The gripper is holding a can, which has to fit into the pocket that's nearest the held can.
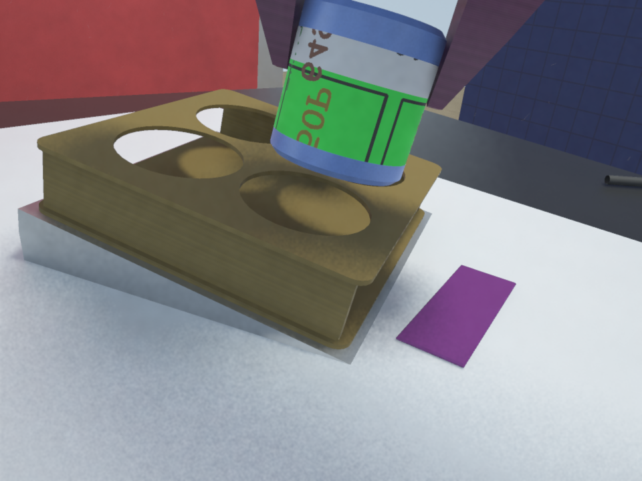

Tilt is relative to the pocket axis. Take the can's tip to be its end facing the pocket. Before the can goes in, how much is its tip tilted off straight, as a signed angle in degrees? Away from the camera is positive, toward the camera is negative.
-10°
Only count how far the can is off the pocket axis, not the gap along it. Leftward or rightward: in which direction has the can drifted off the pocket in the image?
Rightward
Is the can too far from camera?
Yes
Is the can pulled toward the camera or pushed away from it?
pushed
